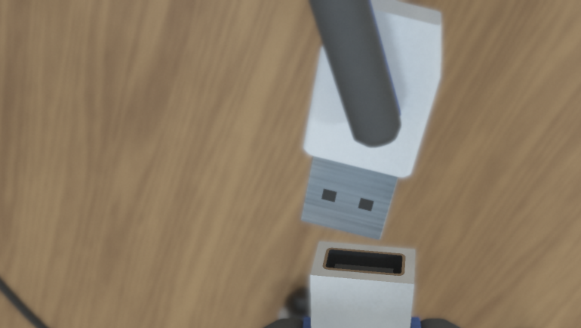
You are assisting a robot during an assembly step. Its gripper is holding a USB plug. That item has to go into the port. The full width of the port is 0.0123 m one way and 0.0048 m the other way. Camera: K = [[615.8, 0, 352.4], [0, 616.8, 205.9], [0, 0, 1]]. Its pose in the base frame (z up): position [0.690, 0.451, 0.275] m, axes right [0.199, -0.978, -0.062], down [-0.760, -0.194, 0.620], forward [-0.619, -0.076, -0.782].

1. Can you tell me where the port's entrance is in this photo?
(364, 261)

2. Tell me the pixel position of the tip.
(342, 222)

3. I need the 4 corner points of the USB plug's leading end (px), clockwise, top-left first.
(305, 204), (383, 223), (380, 241), (299, 221)

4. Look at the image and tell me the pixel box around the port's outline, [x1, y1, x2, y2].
[325, 249, 402, 274]

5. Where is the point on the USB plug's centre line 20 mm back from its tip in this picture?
(371, 101)

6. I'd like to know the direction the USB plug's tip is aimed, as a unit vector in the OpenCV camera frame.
[-0.20, 0.80, 0.57]

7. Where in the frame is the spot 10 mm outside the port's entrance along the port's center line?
(366, 211)

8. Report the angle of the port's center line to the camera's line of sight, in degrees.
51°

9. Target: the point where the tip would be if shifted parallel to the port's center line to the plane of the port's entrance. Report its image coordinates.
(341, 280)

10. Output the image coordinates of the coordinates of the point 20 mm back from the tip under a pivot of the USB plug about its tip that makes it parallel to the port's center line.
(344, 96)

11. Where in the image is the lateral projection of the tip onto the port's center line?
(366, 205)

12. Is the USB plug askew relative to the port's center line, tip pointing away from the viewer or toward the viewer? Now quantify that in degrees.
Away, 2°

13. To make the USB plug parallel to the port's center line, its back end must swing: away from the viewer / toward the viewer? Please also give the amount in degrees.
Away, 2°

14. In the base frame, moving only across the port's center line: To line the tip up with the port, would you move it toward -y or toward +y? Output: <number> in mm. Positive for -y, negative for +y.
3

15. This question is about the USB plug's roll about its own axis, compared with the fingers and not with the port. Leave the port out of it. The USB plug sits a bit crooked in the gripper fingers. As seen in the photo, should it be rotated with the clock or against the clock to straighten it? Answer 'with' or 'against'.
against

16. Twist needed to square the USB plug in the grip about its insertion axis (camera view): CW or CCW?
CCW

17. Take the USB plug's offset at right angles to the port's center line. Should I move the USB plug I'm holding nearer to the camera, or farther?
I should move it farther.

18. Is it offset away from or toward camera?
Toward

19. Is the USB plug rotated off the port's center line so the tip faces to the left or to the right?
Left

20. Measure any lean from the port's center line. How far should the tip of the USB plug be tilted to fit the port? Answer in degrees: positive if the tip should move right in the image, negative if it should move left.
+10°

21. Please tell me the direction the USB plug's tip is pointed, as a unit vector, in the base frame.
[-1.00, 0.00, 0.06]

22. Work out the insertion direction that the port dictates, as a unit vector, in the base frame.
[-0.98, -0.18, 0.08]

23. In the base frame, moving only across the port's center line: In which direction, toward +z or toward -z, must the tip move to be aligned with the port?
-z

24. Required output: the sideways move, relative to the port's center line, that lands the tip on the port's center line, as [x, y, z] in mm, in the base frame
[0.2, -3.4, -5.0]
